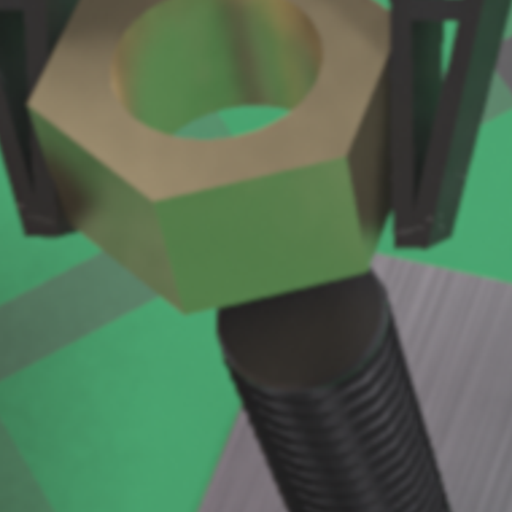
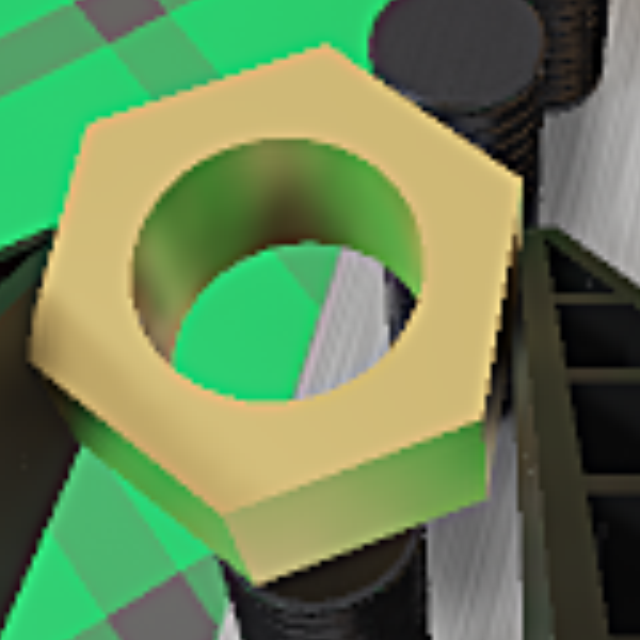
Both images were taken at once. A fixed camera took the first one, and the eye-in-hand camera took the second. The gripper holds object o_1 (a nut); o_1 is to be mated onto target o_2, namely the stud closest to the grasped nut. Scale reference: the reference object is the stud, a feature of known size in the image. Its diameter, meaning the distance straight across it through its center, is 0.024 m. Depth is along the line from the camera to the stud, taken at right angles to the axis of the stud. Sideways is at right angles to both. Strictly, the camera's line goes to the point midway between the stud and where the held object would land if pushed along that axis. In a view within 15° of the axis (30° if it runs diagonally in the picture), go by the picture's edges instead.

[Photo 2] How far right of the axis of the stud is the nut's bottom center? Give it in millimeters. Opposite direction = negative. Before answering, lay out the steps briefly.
Bottom at (303, 360), stud at (317, 509)
Gap along the axis ≈ 31.1 mm
Pushed straight on, it lands at (326, 508)
Its miss has a component of 9.4 px right
Scale that way ≈ 9.22 px/mm
Offset = 9.4 / 9.22 = 1.0 mm
So: 1.0
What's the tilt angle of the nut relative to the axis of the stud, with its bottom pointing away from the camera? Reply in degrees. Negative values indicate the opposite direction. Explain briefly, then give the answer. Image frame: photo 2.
Bottom at (303, 360)
20 mm back along its center line: (277, 267)
If it were straight, that would be at (284, 238)
The difference has a component of 26.5 px towards the camera
At about 9.65 px/mm, that's 26.5 / 9.65 = 2.7 mm
Its upper end leans asin(2.7 / 20) = 8° that way, so its bottom points away from the camera
So: 8
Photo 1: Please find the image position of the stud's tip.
(300, 312)
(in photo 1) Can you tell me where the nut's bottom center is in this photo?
(244, 180)
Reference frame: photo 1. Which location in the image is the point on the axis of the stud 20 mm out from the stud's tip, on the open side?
(270, 229)
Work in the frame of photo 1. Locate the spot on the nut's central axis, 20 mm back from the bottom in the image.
(217, 63)
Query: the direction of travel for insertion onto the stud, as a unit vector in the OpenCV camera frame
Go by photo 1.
[0.05, 0.44, 0.90]
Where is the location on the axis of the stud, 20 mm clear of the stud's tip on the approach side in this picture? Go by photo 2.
(302, 419)
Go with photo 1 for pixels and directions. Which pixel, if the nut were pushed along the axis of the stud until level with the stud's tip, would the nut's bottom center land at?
(292, 313)
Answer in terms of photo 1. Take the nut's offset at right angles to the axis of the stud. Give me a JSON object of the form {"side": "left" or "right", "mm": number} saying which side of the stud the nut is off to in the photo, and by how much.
{"side": "left", "mm": 1.0}
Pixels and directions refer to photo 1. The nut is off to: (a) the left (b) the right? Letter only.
a
